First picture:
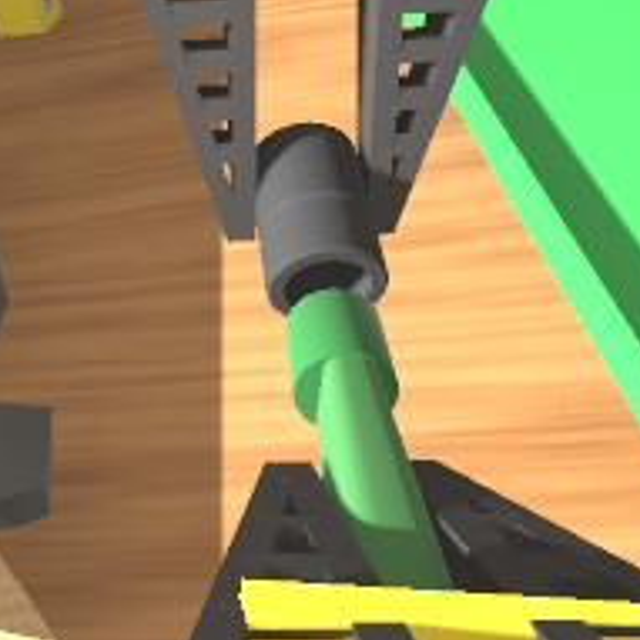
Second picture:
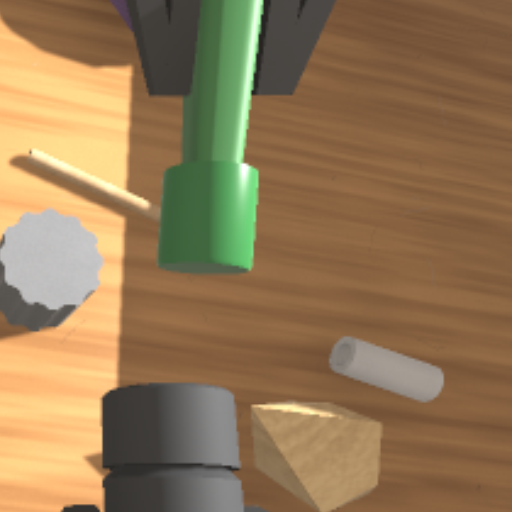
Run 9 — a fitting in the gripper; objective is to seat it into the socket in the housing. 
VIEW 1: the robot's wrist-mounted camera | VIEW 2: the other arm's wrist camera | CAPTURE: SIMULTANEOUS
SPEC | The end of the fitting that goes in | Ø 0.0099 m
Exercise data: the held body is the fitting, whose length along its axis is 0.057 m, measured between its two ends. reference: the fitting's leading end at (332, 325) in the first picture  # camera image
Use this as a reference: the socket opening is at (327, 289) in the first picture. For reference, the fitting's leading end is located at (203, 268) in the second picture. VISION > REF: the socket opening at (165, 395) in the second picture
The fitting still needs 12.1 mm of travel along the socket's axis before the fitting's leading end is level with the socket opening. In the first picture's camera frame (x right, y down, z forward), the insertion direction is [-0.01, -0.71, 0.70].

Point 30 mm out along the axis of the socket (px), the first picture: (375, 529)
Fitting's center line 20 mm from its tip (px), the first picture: (361, 472)
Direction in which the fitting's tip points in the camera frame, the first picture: [0.06, -0.50, 0.86]
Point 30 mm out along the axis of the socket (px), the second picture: (154, 167)
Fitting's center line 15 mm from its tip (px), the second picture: (212, 132)
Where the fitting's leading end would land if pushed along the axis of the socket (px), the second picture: (211, 378)
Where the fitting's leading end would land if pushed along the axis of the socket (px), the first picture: (315, 239)
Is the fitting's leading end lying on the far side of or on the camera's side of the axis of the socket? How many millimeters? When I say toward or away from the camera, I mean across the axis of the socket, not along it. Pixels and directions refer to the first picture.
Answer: 9.5 mm to the camera's side
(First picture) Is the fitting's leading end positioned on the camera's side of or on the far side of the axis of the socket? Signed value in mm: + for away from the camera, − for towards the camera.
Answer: -9.5
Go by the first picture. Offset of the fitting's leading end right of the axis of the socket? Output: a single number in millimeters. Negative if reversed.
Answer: -0.3
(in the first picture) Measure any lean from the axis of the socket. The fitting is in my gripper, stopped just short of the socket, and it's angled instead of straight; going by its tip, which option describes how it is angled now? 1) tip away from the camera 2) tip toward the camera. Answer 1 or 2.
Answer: 1
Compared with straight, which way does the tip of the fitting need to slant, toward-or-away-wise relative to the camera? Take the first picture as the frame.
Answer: Toward the camera
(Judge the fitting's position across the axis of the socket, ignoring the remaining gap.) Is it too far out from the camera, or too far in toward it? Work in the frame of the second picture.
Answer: Too far in toward the camera, 8.2 mm.
